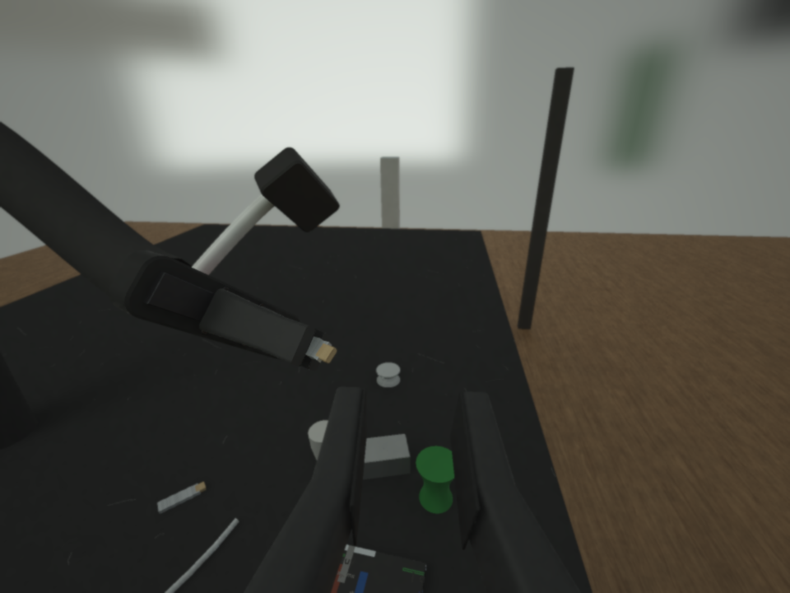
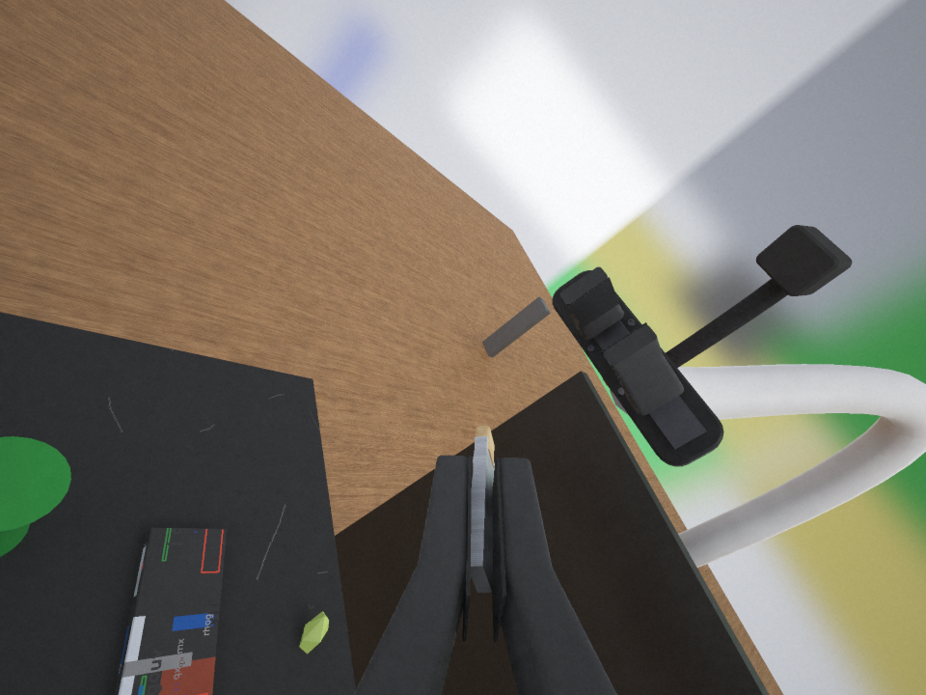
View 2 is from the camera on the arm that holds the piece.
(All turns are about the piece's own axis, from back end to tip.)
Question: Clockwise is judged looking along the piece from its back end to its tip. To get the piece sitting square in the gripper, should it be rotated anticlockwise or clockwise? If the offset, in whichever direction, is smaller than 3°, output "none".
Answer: Clockwise
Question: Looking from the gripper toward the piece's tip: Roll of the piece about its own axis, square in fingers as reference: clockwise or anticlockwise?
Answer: Anticlockwise
